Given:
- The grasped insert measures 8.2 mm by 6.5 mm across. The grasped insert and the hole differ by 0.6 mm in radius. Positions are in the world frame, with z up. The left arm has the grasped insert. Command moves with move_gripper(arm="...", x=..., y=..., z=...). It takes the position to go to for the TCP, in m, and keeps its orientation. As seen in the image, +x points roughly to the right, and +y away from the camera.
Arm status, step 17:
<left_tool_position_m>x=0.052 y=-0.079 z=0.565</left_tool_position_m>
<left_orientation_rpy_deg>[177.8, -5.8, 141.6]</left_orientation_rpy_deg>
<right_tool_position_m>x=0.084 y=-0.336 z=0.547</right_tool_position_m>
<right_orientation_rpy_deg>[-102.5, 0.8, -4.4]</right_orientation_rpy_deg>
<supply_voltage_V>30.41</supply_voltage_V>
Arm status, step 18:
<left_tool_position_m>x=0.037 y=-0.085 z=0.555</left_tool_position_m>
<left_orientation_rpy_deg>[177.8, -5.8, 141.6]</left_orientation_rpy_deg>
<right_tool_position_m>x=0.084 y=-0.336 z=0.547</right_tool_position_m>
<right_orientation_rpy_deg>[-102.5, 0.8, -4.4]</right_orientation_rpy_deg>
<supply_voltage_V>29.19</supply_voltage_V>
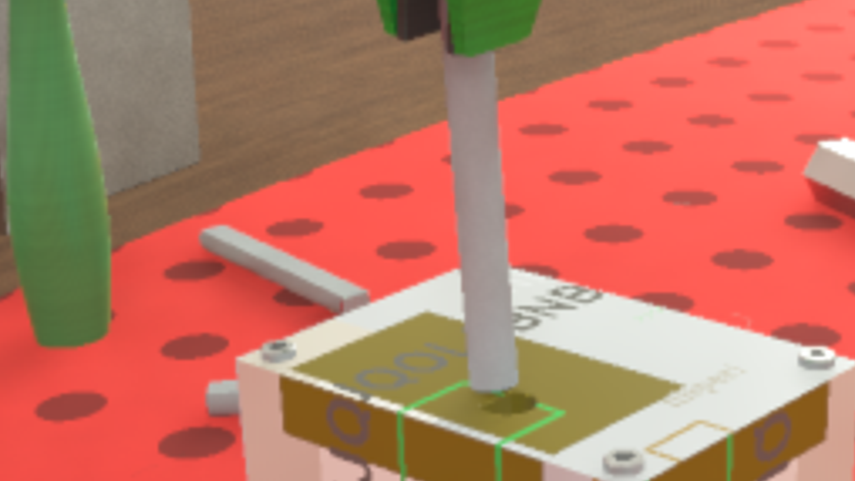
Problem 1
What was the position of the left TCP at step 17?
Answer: x=0.052 y=-0.079 z=0.565
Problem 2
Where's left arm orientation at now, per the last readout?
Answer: [177.8, -5.8, 141.6]
